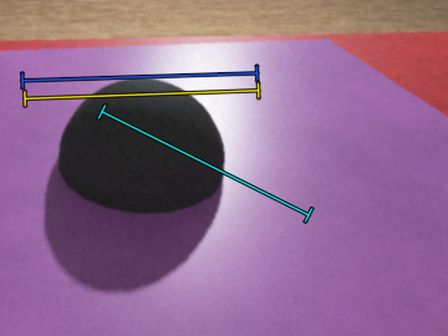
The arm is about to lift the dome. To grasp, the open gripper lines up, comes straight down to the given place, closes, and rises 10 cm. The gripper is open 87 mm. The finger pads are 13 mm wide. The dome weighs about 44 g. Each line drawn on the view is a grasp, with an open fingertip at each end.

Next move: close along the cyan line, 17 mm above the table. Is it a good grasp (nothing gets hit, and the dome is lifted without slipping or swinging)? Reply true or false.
false
